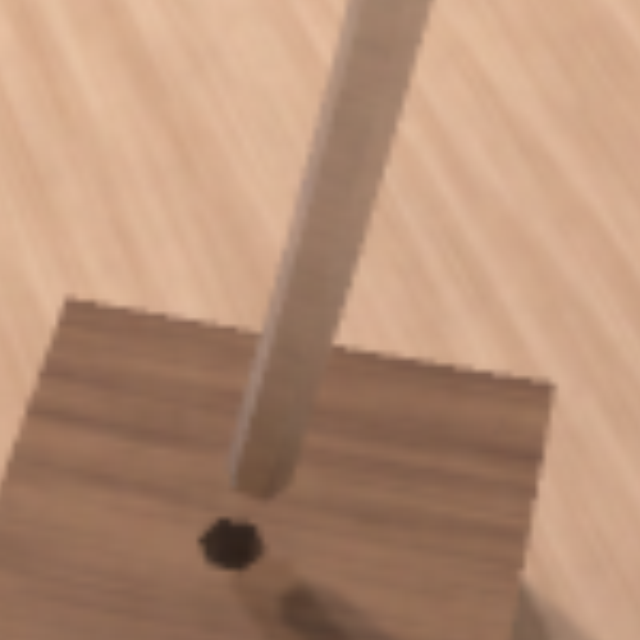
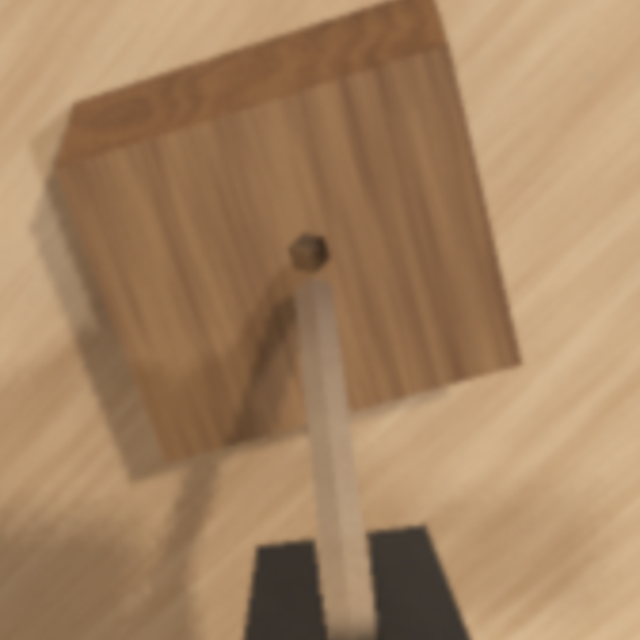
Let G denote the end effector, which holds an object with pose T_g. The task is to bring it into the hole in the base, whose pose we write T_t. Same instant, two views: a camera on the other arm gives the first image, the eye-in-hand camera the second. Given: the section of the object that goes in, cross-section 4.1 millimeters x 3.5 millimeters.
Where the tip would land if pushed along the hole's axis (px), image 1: (251, 549)
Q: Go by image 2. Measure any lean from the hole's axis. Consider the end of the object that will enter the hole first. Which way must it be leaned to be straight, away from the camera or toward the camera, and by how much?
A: Away from the camera, 7°
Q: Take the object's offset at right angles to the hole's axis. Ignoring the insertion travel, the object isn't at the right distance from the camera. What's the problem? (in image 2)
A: It's too far from the camera.
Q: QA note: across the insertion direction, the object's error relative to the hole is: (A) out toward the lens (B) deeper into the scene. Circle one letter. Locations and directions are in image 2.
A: B
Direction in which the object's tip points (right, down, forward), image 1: [-0.06, 0.74, 0.67]
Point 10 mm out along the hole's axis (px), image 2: (311, 294)
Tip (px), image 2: (313, 295)
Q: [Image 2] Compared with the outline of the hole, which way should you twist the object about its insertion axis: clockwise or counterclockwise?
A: Twist it counterclockwise.
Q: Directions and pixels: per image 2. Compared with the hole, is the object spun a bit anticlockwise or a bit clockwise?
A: clockwise
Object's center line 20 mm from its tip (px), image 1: (320, 255)
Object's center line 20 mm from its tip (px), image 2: (327, 415)
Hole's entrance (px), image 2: (309, 253)
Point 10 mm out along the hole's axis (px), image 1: (239, 442)
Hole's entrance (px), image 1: (232, 544)
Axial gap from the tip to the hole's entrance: 7.3 mm
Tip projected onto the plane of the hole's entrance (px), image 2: (311, 265)
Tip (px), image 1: (257, 476)
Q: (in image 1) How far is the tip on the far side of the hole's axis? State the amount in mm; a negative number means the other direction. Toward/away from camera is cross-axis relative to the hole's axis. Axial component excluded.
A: -0.3
